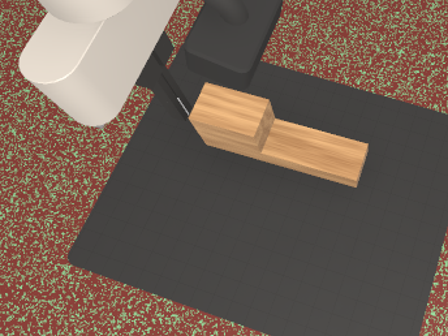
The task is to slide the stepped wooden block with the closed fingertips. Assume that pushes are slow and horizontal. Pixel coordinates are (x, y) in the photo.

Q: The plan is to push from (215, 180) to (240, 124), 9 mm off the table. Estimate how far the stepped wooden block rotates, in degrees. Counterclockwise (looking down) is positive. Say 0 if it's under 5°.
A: -22
